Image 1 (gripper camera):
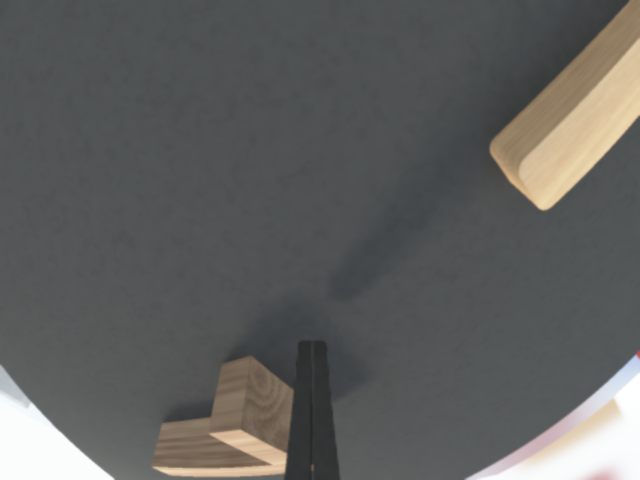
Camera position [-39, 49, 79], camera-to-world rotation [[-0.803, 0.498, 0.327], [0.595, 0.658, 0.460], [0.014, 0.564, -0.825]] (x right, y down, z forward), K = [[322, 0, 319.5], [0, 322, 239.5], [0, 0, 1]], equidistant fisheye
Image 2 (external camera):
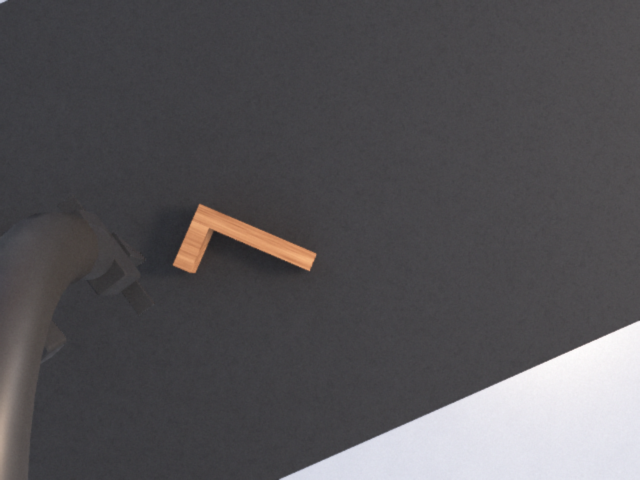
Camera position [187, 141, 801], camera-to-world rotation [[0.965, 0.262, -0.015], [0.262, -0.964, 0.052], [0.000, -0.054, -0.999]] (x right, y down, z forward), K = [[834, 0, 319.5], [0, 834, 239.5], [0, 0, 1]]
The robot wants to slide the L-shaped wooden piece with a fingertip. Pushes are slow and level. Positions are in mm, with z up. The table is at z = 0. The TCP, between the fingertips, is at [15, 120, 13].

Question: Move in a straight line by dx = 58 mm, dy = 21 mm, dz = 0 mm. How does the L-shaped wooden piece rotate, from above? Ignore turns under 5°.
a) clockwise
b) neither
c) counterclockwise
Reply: c

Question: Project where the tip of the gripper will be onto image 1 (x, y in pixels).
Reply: [240, 408]

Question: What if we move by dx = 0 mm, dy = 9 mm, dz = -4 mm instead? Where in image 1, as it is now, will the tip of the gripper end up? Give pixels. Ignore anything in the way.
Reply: [327, 350]

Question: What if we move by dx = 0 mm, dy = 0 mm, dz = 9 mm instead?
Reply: [312, 369]

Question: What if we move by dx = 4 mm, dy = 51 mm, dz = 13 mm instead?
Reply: [379, 426]
